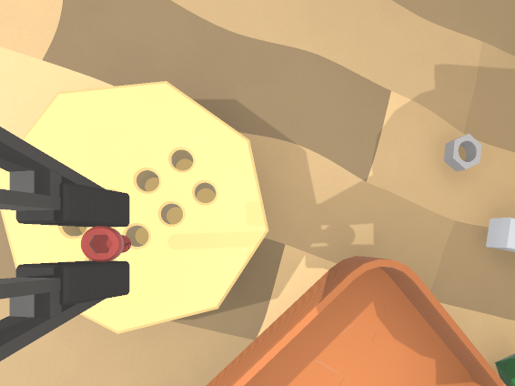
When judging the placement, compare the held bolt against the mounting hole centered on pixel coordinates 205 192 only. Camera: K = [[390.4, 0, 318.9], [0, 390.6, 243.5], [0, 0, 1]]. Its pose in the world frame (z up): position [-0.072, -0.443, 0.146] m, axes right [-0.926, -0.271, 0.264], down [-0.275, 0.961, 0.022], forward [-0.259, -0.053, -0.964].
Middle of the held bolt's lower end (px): [121, 244]
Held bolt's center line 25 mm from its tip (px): [102, 243]
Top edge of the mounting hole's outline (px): [205, 182]
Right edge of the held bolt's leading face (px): [131, 243]
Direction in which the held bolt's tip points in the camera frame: [-0.32, 0.00, 0.95]

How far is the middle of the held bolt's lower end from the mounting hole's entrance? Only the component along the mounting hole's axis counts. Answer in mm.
Can't tell exactly from nearly end-on: roughly 3 to 17 mm. A look from the side would settle it.
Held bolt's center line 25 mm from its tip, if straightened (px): [95, 246]
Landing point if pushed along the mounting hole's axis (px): [129, 243]
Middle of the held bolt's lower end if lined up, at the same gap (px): [204, 189]

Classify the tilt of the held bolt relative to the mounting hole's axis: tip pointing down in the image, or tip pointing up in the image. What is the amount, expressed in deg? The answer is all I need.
Down, 1 degree

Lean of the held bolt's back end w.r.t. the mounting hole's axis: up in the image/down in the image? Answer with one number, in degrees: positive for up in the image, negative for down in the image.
1

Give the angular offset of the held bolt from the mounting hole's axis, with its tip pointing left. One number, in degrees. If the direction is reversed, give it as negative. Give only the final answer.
3

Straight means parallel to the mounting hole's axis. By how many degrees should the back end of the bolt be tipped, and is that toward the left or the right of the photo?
3°, toward the left.

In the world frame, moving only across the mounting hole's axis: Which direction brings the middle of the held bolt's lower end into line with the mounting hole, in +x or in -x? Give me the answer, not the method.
-x

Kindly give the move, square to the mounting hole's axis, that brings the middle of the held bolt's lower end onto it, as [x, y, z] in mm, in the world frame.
[-16.8, -21.4, 0.0]

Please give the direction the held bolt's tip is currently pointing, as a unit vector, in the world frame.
[0.05, 0.04, -1.00]

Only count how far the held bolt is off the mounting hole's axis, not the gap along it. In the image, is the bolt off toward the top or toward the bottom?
Bottom

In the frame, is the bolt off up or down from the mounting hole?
down

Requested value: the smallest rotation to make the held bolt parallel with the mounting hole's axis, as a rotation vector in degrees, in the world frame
[-2, 3, 0]
